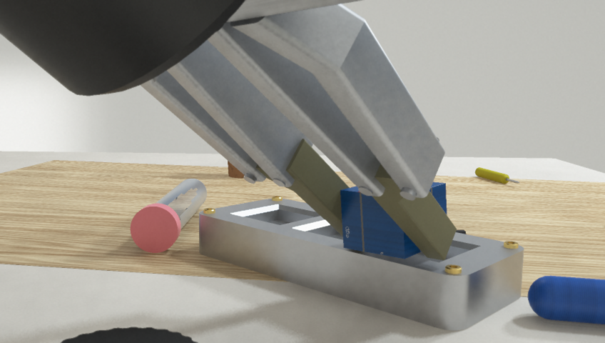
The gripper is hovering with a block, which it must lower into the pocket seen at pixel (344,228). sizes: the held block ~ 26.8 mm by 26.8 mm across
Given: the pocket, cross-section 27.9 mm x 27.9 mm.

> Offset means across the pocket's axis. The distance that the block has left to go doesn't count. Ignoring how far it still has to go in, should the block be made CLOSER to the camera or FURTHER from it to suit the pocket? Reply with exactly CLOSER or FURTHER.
FURTHER
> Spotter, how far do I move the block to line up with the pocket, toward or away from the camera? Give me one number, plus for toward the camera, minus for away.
-39 mm
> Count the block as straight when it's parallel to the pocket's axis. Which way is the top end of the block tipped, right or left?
It's tipped left.
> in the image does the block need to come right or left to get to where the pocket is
left
